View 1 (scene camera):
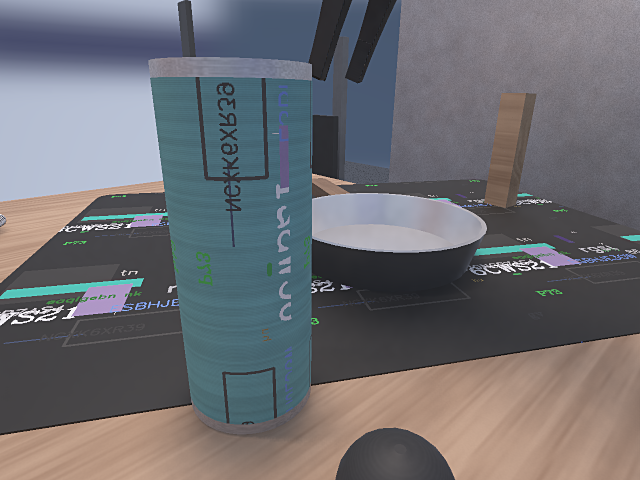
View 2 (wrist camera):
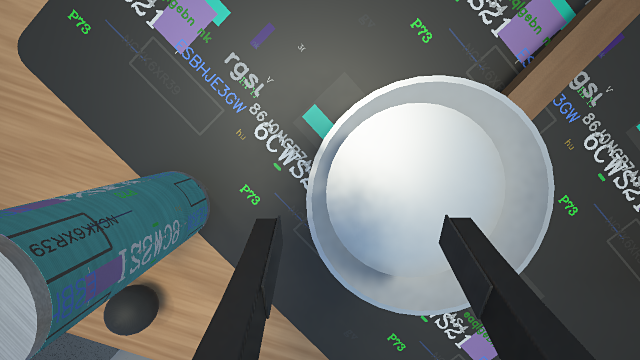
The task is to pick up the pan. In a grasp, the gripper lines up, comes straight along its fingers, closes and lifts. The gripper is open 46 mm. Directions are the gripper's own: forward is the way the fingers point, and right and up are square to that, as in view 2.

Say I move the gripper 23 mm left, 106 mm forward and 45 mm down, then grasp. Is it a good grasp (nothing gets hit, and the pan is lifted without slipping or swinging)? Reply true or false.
false

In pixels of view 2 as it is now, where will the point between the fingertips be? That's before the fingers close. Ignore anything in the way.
(307, 183)

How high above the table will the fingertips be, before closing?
18 mm

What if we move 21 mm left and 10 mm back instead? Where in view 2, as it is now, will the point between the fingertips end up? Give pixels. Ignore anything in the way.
(284, 254)

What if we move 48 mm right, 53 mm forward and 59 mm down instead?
(433, 253)

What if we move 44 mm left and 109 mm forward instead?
(270, 119)

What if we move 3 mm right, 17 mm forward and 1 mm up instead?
(363, 196)

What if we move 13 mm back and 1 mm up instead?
(366, 259)

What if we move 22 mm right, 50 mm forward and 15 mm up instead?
(402, 123)

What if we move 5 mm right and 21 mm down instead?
(373, 281)

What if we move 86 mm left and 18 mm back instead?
(12, 278)
